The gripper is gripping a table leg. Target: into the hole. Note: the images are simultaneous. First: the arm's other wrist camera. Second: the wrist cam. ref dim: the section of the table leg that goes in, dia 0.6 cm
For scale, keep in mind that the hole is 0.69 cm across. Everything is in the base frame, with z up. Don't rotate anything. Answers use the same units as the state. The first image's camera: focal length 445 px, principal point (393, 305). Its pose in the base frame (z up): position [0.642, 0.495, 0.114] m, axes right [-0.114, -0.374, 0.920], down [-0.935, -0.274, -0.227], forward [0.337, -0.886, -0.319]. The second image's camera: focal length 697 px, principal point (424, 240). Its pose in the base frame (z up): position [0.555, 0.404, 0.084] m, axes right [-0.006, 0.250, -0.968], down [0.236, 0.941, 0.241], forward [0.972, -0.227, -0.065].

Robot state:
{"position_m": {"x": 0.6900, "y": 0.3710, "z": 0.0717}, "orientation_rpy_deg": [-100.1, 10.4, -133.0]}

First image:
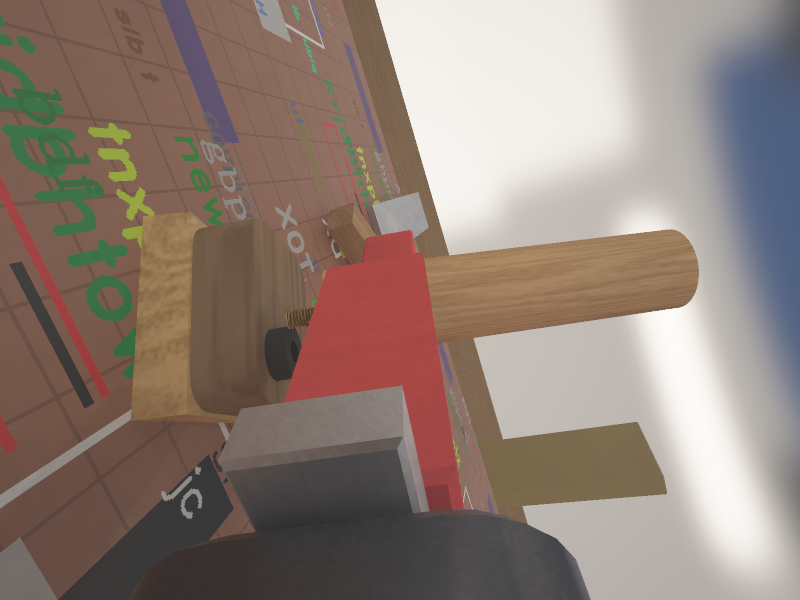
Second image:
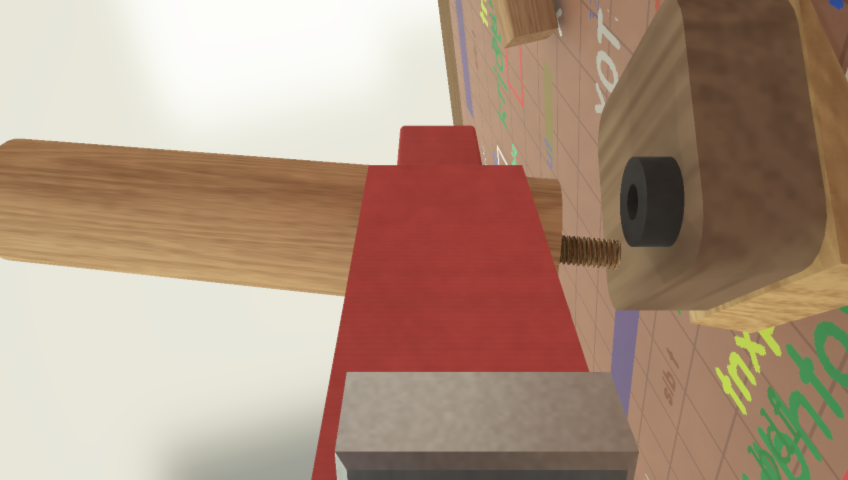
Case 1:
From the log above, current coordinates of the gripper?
{"x": 0.6900, "y": 0.3710, "z": 0.0717}
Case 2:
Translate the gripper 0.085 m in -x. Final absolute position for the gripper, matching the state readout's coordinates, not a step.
{"x": 0.6050, "y": 0.3710, "z": 0.0717}
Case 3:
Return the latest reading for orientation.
[-100.1, 10.4, -133.0]
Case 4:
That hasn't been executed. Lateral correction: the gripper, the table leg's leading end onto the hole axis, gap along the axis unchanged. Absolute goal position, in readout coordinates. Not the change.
{"x": 0.6819, "y": 0.3629, "z": 0.0697}
